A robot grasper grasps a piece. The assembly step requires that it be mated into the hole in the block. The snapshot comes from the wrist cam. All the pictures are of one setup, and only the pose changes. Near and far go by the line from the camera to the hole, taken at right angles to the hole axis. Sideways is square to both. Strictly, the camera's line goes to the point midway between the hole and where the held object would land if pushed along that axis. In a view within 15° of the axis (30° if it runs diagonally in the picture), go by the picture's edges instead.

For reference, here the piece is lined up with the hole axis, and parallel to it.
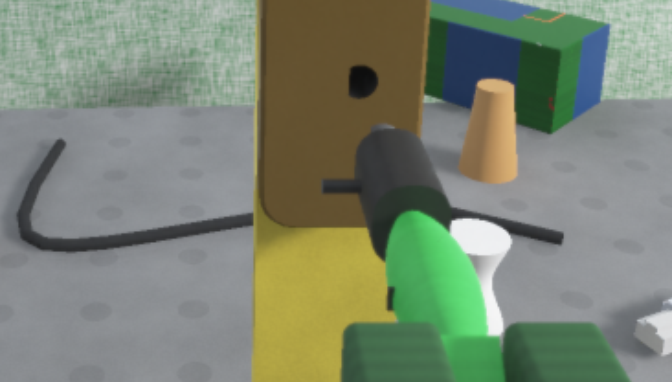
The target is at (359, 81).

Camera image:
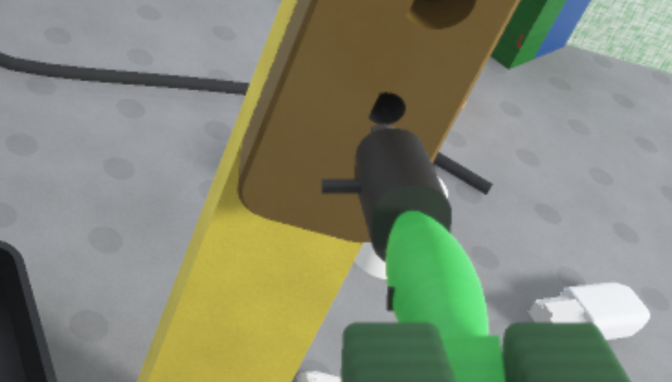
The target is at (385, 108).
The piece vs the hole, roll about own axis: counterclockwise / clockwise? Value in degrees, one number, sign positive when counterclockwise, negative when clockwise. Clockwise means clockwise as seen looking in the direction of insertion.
17
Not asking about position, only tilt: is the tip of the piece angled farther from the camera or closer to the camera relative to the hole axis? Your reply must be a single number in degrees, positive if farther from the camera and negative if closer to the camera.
12
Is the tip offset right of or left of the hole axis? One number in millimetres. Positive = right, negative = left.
-1
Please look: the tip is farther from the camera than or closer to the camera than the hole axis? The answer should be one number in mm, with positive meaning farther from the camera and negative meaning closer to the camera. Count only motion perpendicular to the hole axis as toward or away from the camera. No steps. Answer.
0
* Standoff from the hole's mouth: 9 mm

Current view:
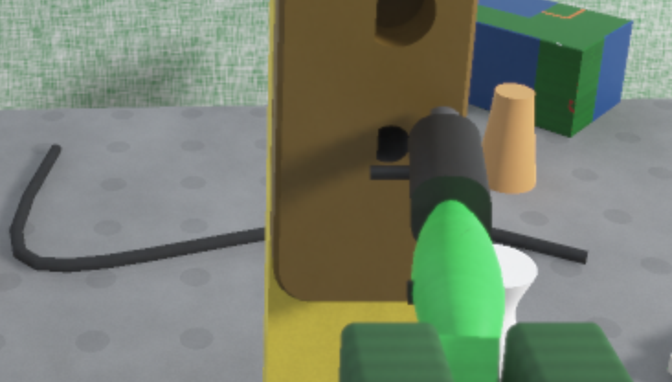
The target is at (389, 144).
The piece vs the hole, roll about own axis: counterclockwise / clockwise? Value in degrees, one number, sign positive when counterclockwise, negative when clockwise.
5
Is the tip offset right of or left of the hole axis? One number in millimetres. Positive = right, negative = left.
9
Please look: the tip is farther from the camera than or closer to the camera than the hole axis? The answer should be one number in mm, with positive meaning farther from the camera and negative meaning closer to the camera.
-1
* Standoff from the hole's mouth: 2 mm

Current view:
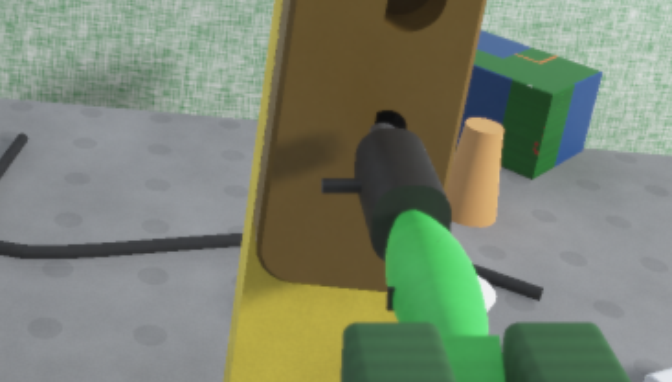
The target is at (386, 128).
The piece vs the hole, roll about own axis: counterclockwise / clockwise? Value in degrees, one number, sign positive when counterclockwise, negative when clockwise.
6
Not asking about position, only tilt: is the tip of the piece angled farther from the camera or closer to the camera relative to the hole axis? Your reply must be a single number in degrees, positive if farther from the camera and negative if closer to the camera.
0
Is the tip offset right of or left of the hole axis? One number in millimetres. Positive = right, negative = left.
-2
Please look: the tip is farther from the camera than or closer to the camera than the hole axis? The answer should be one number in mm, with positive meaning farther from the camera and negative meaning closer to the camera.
0
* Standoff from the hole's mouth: 3 mm

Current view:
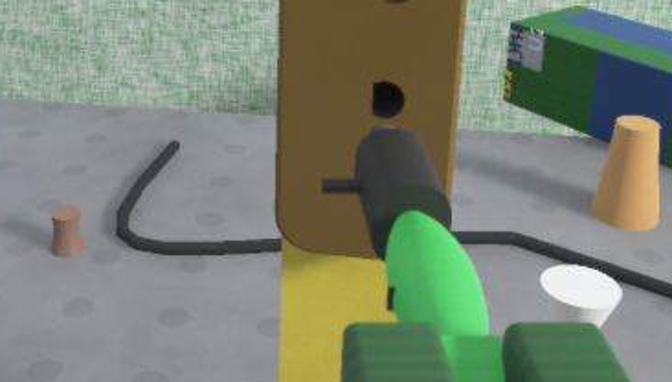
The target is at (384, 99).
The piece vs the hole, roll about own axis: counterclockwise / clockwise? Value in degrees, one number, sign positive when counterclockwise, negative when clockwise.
0
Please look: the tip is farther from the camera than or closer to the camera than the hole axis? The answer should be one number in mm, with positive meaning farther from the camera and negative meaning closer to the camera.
3
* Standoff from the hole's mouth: 10 mm

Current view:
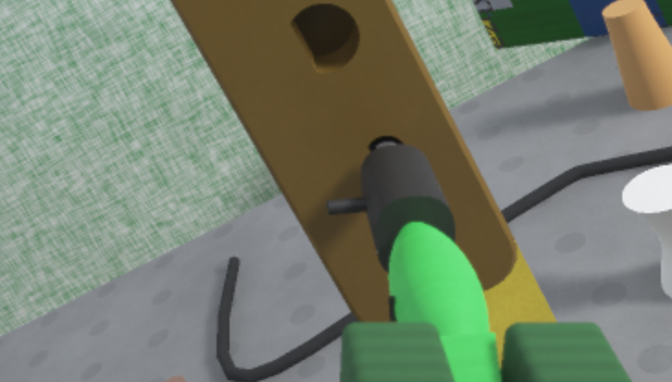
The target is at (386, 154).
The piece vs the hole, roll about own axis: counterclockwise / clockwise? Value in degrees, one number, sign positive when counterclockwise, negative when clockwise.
-23
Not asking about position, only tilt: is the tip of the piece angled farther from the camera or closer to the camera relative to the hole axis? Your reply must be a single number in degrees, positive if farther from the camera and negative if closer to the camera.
1
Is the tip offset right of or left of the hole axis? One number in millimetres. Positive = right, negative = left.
0
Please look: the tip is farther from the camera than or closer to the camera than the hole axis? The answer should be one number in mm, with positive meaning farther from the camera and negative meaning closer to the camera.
0
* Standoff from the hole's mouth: 2 mm

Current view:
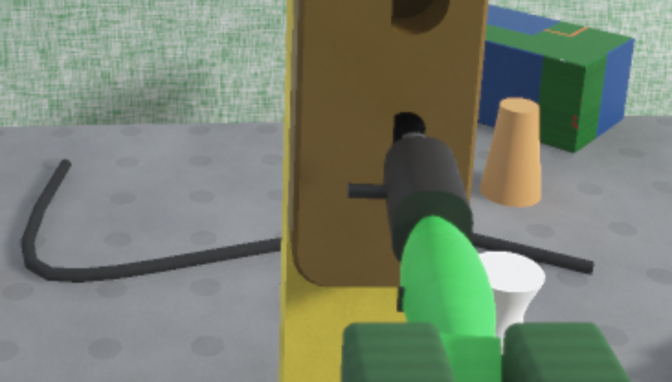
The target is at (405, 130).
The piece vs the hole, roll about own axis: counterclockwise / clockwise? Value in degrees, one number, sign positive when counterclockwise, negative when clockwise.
0
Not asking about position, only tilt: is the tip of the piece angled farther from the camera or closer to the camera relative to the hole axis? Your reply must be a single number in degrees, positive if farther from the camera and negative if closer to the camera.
3
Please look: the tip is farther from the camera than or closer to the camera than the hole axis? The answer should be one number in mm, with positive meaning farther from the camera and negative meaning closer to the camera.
0
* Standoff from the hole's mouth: 7 mm

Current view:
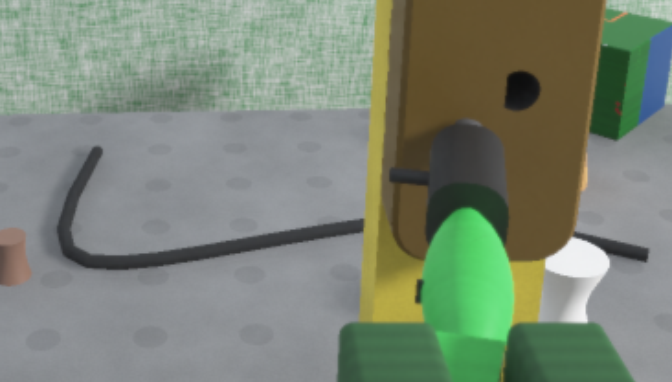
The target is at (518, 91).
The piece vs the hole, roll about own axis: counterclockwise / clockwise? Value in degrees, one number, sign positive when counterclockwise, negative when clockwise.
0
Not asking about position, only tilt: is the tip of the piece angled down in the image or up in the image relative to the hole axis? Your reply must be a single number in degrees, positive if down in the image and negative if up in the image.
-2
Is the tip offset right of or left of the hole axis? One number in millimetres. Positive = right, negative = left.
-8
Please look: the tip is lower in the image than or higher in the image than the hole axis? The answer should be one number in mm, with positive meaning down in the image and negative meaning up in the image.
8
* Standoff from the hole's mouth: 1 mm
